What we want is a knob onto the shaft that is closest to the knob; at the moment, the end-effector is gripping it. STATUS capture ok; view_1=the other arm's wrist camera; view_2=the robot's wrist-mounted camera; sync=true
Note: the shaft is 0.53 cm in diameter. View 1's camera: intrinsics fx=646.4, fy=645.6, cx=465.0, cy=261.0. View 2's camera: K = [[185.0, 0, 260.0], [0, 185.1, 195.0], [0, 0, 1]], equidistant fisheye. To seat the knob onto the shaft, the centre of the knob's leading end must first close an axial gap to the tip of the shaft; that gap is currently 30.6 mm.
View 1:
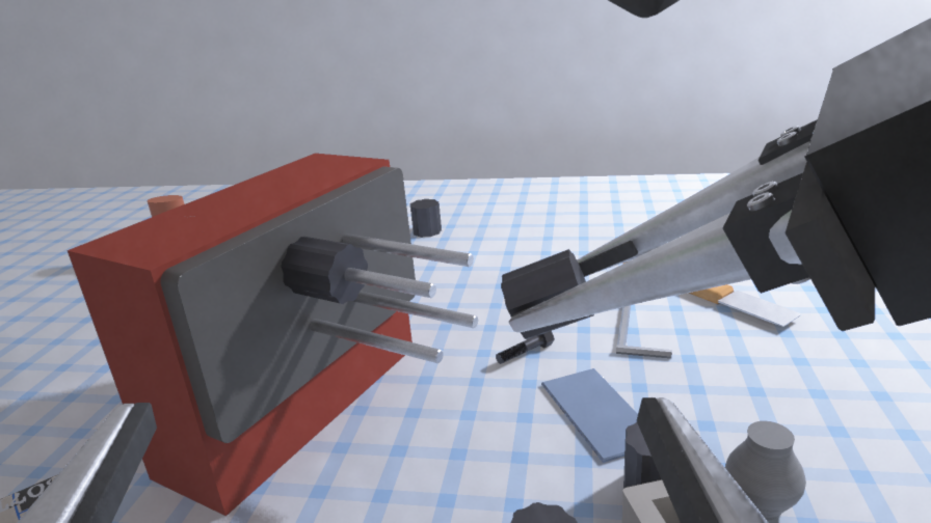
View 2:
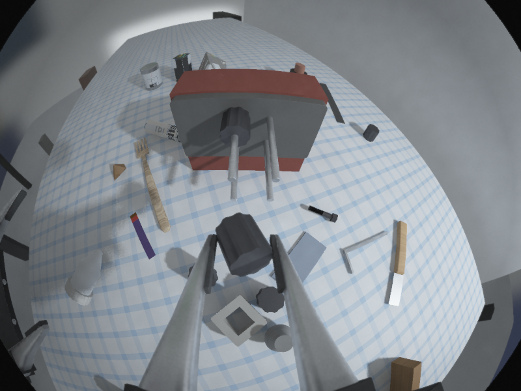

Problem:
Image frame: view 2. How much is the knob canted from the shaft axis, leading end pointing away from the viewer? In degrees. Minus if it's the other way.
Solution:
25

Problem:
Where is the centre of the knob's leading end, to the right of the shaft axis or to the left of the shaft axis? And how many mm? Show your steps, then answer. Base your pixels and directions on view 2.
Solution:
Leading end at (235, 228), shaft at (231, 179)
Gap along the axis ≈ 30.6 mm
Pushed straight on, it lands at (236, 181)
Its miss has a component of 4.5 px to the right
Scale that way ≈ 1.61 px/mm
Offset = 4.5 / 1.61 = 2.8 mm
Answer: 2.8 mm right

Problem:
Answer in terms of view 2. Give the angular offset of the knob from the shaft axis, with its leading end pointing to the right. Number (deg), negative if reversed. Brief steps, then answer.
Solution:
Leading end at (235, 228)
20 mm back along its center line: (249, 256)
If it were straight, that would be at (234, 264)
The difference has a component of 13.9 px to the right
At about 2.01 px/mm, that's 13.9 / 2.01 = 6.9 mm
Its rear end leans asin(6.9 / 20) = 20° that way, so its leading end points to the left
Answer: -20

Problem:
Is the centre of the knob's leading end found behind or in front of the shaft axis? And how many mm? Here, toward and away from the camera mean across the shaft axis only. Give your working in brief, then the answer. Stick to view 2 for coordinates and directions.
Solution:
View 2: leading end at (235, 228), shaft at (231, 179)
View 1: leading end at (514, 306), shaft at (432, 291)
Let g be the gap along the axis, d the offset away from view 2's camera, and s the offset to the right in view 2
s ≈ 2.8 mm
In view 2 it looks 26.3 mm out along the axis: 0.83 g + 0.55 d - 0.01 s = 26.3
In view 1 it looks -0.1 mm across the axis (down is positive): 0.88 d - 0.47 s = -0.1
Solving: g = 30.8 mm, d = 1.4 mm
Answer: 1.4 mm behind
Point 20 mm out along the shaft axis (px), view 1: (482, 300)
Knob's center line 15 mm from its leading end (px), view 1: (556, 291)
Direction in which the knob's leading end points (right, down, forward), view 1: [-0.89, 0.36, 0.27]
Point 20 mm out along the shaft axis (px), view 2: (230, 209)
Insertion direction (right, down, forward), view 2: [-0.04, -0.88, 0.48]
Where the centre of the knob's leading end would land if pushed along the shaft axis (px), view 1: (437, 291)
